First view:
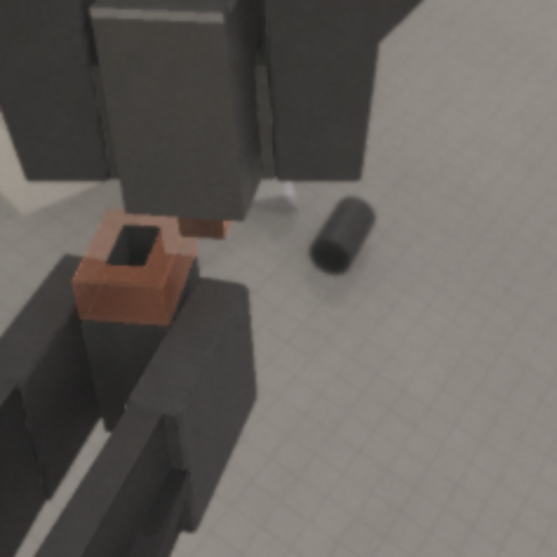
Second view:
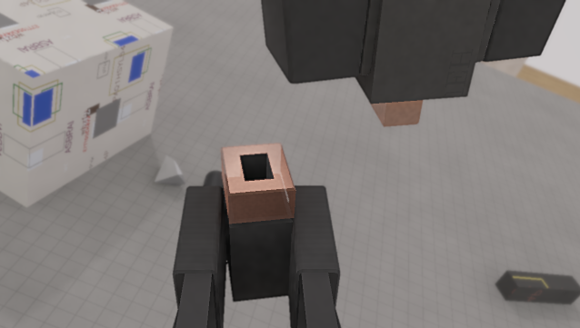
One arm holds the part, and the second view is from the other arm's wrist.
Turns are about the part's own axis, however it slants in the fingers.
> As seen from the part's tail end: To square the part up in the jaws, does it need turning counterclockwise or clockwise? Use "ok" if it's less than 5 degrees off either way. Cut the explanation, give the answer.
counterclockwise
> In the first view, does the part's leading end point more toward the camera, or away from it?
away
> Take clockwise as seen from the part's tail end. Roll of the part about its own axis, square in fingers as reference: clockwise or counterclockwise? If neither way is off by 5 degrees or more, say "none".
clockwise
